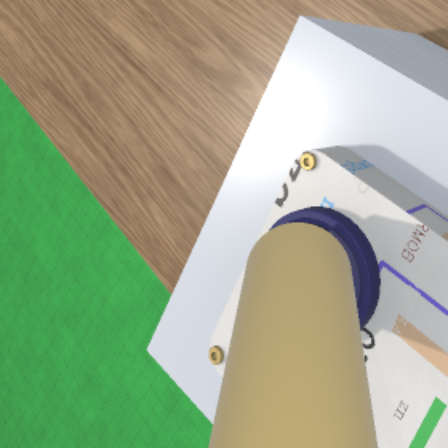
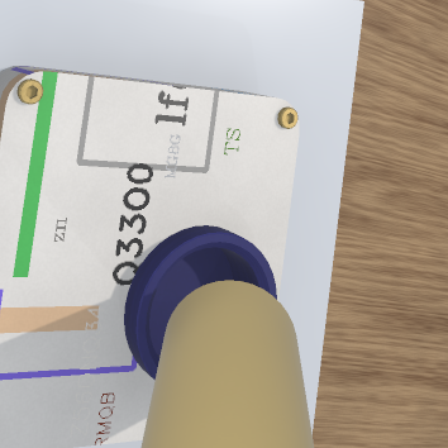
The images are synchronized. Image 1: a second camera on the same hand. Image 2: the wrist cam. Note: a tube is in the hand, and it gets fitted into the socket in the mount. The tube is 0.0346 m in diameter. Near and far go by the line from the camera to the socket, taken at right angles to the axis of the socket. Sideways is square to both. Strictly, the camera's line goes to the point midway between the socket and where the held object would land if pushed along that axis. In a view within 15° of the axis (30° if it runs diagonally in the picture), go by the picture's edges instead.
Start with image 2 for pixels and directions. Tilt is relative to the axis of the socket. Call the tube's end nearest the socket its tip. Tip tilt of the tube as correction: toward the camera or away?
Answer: As correction, the tip should be tilted 25° toward the camera.
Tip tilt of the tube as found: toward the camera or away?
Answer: As found, the tip is tilted 25° away from the camera.
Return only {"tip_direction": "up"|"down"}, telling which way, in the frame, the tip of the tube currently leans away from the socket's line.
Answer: {"tip_direction": "up"}
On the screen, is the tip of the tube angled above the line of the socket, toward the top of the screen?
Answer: Yes
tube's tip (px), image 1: [298, 275]
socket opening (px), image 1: [311, 277]
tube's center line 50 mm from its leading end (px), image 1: [295, 364]
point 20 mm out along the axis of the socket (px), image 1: [279, 292]
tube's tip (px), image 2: [230, 346]
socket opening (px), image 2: [210, 314]
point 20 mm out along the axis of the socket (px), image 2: [249, 340]
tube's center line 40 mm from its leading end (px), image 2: [228, 429]
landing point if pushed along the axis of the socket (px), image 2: [207, 330]
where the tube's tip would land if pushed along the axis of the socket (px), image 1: [316, 266]
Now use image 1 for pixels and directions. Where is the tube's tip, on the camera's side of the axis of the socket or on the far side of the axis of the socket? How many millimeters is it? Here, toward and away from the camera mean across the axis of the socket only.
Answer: camera's side, 3.7 mm
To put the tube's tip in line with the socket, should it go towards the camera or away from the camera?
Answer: away
